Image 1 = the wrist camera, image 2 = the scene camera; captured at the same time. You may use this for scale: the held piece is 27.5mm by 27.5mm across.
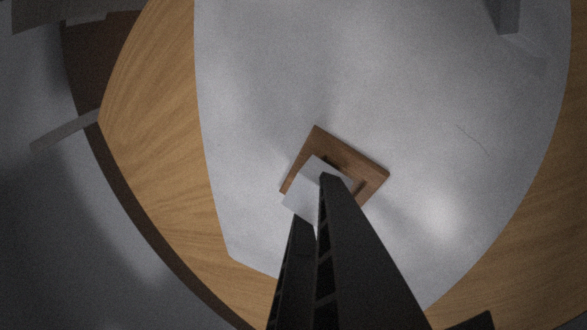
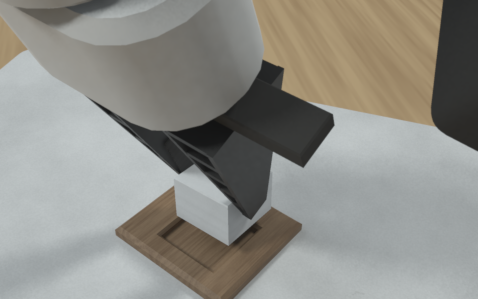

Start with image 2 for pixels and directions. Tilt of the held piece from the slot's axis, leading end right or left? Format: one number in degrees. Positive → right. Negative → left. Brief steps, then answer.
Leading end at [224, 212]
10 mm back along its center line: [223, 194]
If it were straight, that would be at [224, 195]
The difference has a component of 0.6 px left
At about 2.49 px/mm, that's 0.6 / 2.49 = 0.2 mm
Its rear end leans asin(0.2 / 10) = 1° that way, so its leading end points right
So: +1

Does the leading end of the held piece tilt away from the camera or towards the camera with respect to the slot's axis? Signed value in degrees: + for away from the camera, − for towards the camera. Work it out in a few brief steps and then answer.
Leading end at [224, 212]
10 mm back along its center line: [223, 194]
If it were straight, that would be at [224, 195]
The difference has a component of 1.2 px away from the camera
At about 1.74 px/mm, that's 1.2 / 1.74 = 0.7 mm
Its rear end leans asin(0.7 / 10) = 4° that way, so its leading end points towards the camera
So: -4

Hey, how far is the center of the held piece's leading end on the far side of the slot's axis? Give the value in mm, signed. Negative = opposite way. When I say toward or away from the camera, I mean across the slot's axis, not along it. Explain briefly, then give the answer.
Image 2: leading end at [224, 212], slot at [209, 230]
Image 1: leading end at [322, 182], slot at [333, 185]
Let g be the gap along the axis, d the offset away from image 2's camera, and s the offset to the right in image 2
s ≈ 5.9 mm
In image 2 it looks 7.3 mm out along the axis: 0.67 g + 0.74 d - 0.01 s = 7.3
In image 1 it looks -6.9 mm across the axis (right is positive): -0.88 d - 0.48 s = -6.9
Solving: g = 5.9 mm, d = 4.6 mm
So: +4.6

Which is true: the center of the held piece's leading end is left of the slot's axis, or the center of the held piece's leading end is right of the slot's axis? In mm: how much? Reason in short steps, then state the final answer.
Leading end at [224, 212], slot at [209, 230]
Gap along the axis ≈ 5.9 mm
Pushed straight in, it lands at [224, 222]
Its miss has a component of 14.2 px right
Scale that way ≈ 2.41 px/mm
Offset = 14.2 / 2.41 = 5.9 mm
So: 5.9 mm right
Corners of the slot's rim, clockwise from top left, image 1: [325, 156], [365, 182], [341, 210], [305, 188]
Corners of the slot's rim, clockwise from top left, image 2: [160, 233], [206, 196], [258, 227], [213, 269]
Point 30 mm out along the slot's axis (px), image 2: [209, 177]
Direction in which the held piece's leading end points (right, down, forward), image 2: [0.00, 0.81, 0.58]
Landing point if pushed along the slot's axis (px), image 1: [325, 177]

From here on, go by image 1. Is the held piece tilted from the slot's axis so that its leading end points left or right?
Right

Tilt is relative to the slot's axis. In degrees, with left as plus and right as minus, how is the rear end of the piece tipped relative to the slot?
+3°

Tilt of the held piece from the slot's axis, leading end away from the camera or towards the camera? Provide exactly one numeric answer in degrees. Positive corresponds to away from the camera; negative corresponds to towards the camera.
-3

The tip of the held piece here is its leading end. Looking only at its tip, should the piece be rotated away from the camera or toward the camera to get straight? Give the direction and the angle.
Away from the camera, 3°
